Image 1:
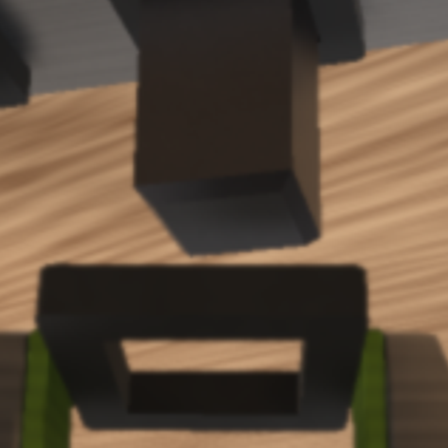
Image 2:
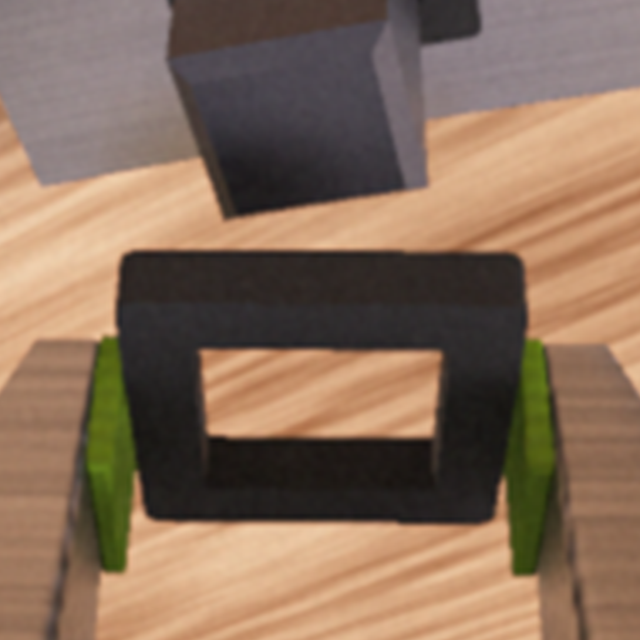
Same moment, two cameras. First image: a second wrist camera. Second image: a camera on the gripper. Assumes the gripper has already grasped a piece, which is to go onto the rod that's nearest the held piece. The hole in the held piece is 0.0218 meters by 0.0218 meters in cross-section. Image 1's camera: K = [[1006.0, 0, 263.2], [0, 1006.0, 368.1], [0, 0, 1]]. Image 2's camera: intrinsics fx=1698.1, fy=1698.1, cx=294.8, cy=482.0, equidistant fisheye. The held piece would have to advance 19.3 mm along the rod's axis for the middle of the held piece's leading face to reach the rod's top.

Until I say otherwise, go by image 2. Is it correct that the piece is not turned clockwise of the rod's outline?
No
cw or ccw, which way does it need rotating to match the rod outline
ccw
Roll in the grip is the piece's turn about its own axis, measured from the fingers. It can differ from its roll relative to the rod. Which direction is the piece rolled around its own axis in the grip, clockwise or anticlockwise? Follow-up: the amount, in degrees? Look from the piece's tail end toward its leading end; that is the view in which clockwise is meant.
0.0°
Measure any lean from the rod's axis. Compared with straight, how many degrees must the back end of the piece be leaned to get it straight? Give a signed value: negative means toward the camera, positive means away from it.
-6.3°
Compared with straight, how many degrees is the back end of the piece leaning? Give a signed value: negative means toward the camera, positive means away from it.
+6.3°
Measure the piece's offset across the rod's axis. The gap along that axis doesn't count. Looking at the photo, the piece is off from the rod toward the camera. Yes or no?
No
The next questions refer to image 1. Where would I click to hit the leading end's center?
x=210, y=333
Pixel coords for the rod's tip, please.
x=232, y=227
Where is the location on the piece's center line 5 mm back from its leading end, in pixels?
x=209, y=372
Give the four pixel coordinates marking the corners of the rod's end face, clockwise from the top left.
x=151, y=205, x=280, y=192, x=305, y=246, x=190, y=257
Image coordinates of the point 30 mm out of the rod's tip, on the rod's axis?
x=230, y=442
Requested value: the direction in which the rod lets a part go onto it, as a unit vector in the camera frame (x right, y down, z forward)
[0.00, -0.95, 0.30]
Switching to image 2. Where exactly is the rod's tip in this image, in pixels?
x=301, y=138
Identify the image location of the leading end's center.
x=320, y=369
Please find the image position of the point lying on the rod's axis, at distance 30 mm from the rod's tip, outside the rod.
x=296, y=369
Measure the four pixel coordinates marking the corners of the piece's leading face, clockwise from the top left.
x=117, y=246, x=526, y=249, x=491, y=472, x=148, y=470
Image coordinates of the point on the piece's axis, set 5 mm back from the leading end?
x=320, y=413
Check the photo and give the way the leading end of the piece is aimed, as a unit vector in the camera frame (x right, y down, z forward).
[0.01, -0.84, 0.54]
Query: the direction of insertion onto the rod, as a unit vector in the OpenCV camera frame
[0.02, -0.78, 0.63]
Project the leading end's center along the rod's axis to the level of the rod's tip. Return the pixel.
x=322, y=227
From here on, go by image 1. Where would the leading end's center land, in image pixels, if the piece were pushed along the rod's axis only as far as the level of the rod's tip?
x=213, y=187
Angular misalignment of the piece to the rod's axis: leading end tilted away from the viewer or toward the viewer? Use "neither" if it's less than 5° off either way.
Away
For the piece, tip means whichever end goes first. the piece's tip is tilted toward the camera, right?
no
